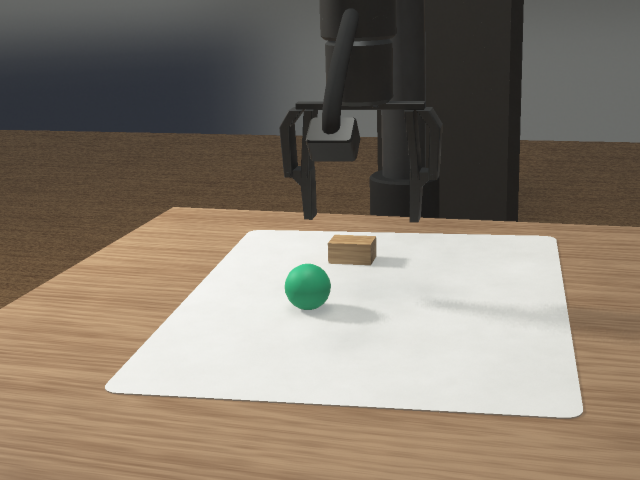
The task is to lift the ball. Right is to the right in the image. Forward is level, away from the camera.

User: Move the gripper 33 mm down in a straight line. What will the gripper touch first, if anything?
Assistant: Nothing
